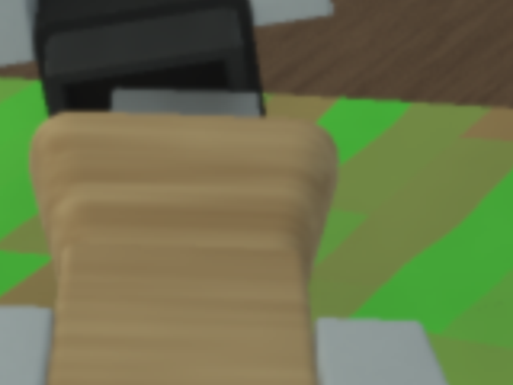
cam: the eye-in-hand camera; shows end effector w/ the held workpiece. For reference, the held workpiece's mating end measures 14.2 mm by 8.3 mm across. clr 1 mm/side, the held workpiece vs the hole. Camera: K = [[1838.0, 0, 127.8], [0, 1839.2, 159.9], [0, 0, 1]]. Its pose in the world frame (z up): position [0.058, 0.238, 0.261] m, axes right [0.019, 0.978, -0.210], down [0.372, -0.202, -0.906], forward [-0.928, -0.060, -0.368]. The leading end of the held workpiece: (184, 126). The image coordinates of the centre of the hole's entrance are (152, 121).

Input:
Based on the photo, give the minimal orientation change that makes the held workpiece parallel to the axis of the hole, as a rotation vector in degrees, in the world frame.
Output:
[0, 0, 2]
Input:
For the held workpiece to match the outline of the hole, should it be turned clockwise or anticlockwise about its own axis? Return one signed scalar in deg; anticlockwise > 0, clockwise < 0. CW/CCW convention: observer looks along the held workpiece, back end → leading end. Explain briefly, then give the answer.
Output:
Across its leading end, its midline runs from (116, 124) to (251, 128)
Matched to the hole, that would run from (117, 135) to (251, 117)
So it's rolled about 10° clockwise
Answer: +10
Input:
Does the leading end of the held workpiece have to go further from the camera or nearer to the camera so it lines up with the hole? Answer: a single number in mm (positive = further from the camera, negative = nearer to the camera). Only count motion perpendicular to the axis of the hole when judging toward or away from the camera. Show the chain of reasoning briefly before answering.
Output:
Leading end at (184, 126), hole at (152, 121)
Gap along the axis ≈ 2.7 mm
Pushed straight in, it lands at (183, 115)
Its miss has a component of 3.5 px nearer to the camera
Scale that way ≈ 8.99 px/mm
Offset = 3.5 / 8.99 = 0.4 mm
Answer: +0.4
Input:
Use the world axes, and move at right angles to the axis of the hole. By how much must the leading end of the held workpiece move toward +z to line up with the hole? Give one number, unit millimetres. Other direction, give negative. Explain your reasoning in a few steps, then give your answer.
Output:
Move to the right ≈ -3.1 mm, along [0.02, 0.99, -0.15]
Move further from the camera ≈ 0.4 mm, along [-0.07, -0.15, -0.99]
z: -3.1 × -0.15 + 0.4 × -0.99 = 0.1 mm
Answer: +0.1
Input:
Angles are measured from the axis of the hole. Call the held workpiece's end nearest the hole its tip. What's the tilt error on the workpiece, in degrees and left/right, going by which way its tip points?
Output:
2° right
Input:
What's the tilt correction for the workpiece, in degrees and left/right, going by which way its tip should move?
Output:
2° left
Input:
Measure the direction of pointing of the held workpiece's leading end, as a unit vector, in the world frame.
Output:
[-1.00, 0.07, 0.07]
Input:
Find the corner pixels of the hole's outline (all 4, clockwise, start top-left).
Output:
(64, 87), (224, 62), (238, 154), (82, 177)
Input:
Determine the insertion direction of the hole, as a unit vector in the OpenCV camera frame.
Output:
[0.00, -0.44, 0.90]
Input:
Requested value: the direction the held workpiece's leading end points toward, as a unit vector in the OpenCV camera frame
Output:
[0.03, -0.44, 0.90]
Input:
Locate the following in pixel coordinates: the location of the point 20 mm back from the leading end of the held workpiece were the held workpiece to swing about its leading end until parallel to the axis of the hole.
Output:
(191, 220)
